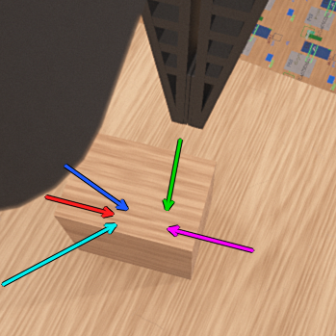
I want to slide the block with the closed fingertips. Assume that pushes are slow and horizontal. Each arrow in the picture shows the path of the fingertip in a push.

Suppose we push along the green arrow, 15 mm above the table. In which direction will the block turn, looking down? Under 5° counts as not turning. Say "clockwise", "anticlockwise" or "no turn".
clockwise
